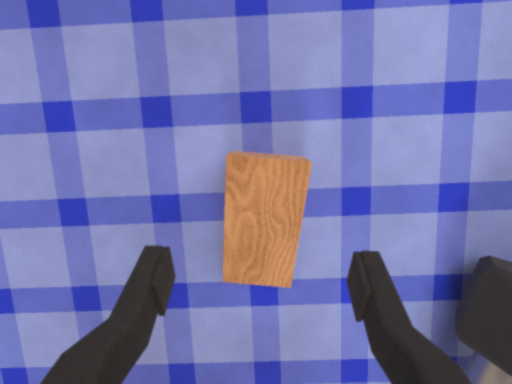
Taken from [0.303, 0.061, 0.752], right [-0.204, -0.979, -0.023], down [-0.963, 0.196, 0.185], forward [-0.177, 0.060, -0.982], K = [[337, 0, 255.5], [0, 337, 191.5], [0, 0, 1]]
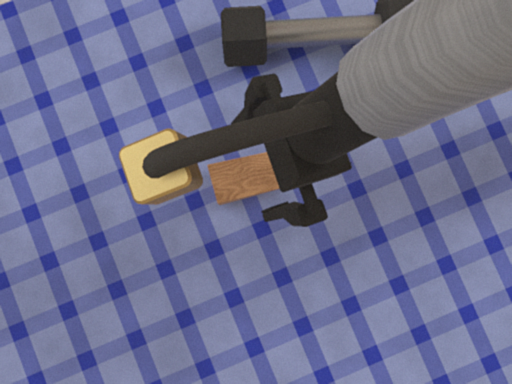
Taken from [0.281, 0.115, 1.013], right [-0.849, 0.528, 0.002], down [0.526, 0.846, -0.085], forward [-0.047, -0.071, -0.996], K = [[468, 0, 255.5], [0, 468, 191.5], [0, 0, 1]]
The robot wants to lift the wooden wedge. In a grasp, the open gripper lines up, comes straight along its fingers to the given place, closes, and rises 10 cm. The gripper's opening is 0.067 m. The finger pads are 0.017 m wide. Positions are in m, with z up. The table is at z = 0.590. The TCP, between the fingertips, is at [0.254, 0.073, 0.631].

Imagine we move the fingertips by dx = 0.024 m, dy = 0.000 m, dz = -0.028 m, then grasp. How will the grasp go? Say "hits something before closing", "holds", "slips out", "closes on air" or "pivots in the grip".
holds
